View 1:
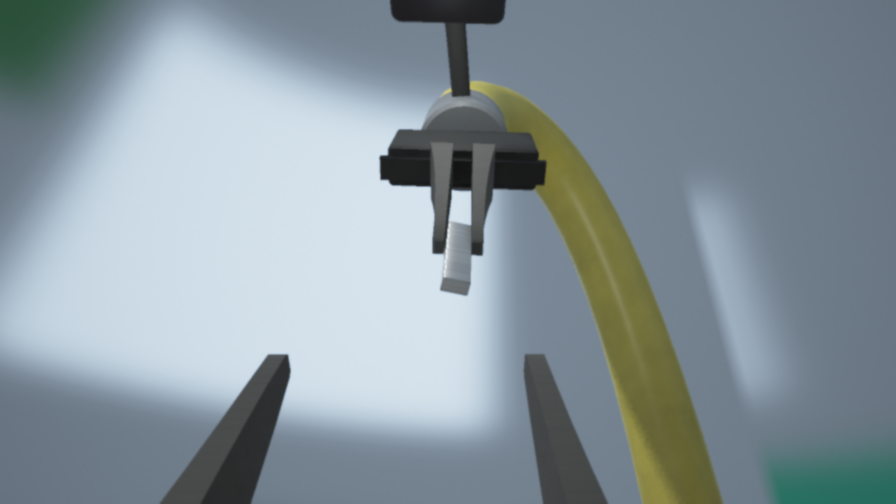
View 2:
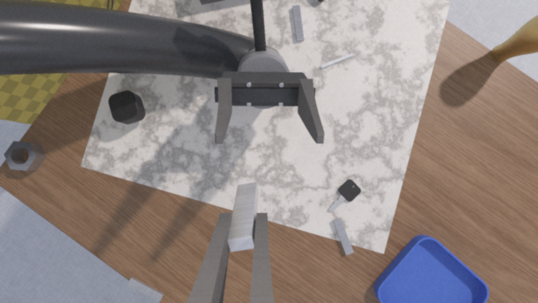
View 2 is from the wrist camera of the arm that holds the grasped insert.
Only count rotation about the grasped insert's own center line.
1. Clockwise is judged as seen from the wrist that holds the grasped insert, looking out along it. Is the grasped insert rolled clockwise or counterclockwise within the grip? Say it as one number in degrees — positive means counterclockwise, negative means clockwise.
11
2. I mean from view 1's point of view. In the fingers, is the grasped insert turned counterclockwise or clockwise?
Clockwise
